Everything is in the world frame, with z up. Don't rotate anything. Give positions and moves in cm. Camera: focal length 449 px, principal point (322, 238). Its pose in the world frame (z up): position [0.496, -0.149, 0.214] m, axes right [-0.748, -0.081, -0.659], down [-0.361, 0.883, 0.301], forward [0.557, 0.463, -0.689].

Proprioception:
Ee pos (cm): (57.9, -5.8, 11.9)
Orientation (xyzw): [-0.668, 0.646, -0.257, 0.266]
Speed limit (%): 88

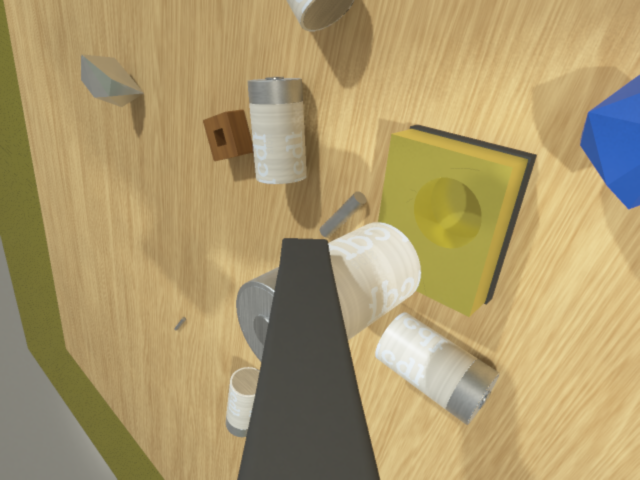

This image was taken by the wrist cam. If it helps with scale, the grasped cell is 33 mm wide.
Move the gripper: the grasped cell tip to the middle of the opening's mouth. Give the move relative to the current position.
(0.1, -0.6, -5.1)
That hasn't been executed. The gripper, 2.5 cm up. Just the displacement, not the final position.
(0.0, 0.0, 2.5)
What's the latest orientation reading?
[-0.668, 0.646, -0.257, 0.266]
